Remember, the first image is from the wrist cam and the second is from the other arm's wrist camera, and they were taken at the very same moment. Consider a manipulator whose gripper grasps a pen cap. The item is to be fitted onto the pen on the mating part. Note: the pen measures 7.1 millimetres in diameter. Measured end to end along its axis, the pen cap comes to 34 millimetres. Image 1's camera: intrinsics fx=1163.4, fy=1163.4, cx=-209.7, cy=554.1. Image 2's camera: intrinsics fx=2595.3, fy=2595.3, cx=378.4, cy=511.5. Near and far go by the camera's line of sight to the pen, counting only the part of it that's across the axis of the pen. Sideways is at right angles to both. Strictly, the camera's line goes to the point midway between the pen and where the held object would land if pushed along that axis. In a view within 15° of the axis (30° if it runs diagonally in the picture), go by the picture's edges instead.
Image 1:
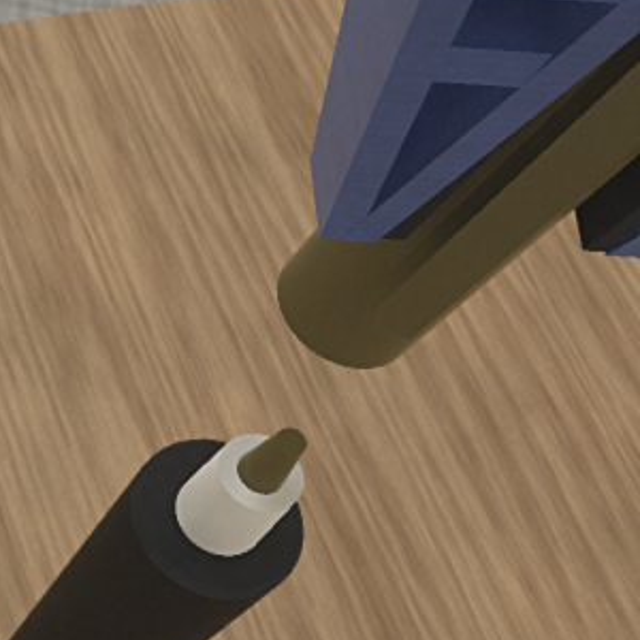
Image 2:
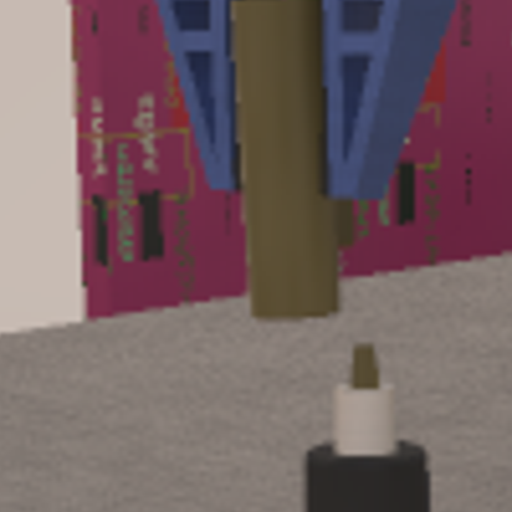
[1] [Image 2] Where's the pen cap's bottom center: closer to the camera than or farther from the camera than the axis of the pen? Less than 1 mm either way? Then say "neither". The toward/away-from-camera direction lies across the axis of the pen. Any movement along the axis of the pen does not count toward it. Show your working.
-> Image 2: bottom at [295, 315], pen at [364, 343]
Image 1: bottom at [343, 308], pen at [291, 441]
Let g be the gap along the axis, d the offset away from image 2's camera, and s the offset to the right in image 2
s ≈ -7.5 mm
In image 2 it looks 3.3 mm out along the axis: 0.99 g + 0.16 d = 3.3
In image 1 it looks -3.8 mm across the axis (right is positive): 0.99 d - 0.11 s = -3.8
Solving: g = 4.1 mm, d = -4.7 mm
Answer: closer
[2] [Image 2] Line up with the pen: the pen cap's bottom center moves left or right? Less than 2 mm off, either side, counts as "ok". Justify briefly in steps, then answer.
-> Bottom at [295, 315], pen at [364, 343]
Gap along the axis ≈ 4.1 mm
Pushed straight on, it lands at [296, 352]
Its miss has a component of 67.5 px left
Scale that way ≈ 9.05 px/mm
Offset = 67.5 / 9.05 = 7.5 mm
Answer: right
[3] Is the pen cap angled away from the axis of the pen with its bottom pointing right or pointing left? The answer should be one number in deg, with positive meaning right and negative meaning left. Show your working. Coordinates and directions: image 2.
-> Bottom at [295, 315]
30 mm back along its center line: [279, 36]
If it were straight, that would be at [288, 36]
The difference has a component of 9.5 px left
At about 9.36 px/mm, that's 9.5 / 9.36 = 1.0 mm
Its tail end leans asin(1.0 / 30) = 2° that way, so its bottom points right
Answer: 2
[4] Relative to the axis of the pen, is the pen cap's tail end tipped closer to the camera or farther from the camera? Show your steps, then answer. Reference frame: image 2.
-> If it were straight, the pen cap would be seen about 81° from end-on
It's seen about 84° from end-on
Its tail end leans 84 - 81 = 3° farther from the camera, so its bottom points closer to the camera
Answer: farther
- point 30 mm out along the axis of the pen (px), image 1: [600, 127]
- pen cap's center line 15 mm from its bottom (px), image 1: [493, 160]
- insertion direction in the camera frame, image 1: [-0.07, 0.38, 0.92]
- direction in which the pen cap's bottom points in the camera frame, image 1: [-0.13, 0.36, 0.92]
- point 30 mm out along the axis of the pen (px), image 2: [358, 71]
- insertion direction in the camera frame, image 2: [0.02, 0.97, 0.22]
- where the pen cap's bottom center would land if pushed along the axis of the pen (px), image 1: [314, 341]
